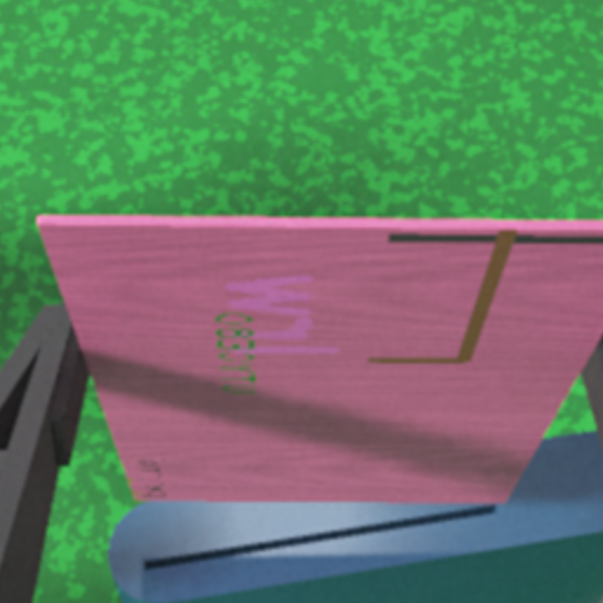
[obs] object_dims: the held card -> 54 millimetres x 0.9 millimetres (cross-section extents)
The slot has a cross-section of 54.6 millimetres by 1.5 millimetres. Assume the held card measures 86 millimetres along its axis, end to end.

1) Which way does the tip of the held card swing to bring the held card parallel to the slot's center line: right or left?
Right
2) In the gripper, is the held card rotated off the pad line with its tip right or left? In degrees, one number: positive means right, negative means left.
-1.1
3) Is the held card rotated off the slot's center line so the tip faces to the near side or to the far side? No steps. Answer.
Far side
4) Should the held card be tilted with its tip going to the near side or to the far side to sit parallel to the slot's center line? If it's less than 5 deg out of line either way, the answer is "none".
Near side
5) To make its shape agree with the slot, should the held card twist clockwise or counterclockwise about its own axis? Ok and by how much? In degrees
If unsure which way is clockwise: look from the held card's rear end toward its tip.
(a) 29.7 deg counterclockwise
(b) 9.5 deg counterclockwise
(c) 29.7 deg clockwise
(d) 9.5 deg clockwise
b
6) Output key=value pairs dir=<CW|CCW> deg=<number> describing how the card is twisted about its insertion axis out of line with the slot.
dir=CW deg=9.5
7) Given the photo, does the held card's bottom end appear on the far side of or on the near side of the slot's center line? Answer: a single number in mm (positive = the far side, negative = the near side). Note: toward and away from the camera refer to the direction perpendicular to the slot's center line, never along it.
1.4
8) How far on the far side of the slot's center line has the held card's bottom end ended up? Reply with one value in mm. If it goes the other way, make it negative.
1.4
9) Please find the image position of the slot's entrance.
(322, 536)
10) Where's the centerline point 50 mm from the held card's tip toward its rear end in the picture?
(334, 374)
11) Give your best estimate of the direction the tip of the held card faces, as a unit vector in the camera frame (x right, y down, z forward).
[-0.02, 0.46, 0.89]
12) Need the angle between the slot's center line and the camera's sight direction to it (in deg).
21.9 deg
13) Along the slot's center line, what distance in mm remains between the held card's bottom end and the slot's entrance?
10.6 mm
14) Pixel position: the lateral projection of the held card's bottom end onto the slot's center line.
(322, 508)
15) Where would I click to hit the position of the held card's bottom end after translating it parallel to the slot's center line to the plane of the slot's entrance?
(320, 527)
